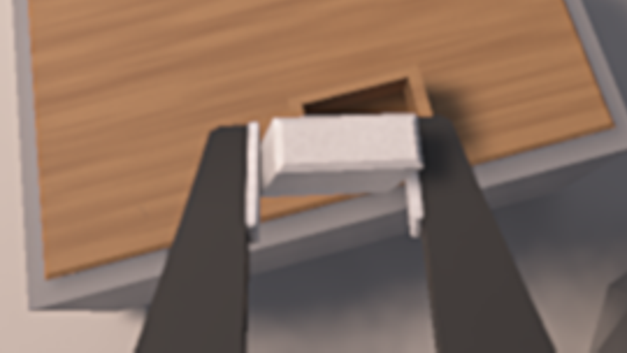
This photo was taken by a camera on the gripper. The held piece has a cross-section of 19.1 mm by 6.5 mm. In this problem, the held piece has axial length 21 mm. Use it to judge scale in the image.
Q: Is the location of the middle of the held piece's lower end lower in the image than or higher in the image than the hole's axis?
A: lower
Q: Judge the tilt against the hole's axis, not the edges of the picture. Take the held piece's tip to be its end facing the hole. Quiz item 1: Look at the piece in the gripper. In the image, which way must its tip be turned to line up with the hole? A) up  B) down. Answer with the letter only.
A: A
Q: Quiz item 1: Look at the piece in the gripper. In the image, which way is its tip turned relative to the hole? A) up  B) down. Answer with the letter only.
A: B
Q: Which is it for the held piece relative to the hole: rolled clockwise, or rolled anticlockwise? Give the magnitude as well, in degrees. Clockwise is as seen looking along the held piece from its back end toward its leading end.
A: 10° clockwise
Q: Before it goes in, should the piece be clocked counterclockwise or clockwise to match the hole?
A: counterclockwise
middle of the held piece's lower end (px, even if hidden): (321, 171)
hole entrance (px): (360, 111)
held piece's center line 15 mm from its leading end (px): (340, 151)
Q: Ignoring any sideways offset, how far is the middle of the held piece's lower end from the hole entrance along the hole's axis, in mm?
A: Unclear from nearly end-on: roughly 18 to 36 mm. A look from the side would settle it.
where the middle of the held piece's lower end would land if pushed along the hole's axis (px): (324, 190)
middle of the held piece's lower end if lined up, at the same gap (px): (363, 82)
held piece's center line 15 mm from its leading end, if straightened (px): (319, 156)
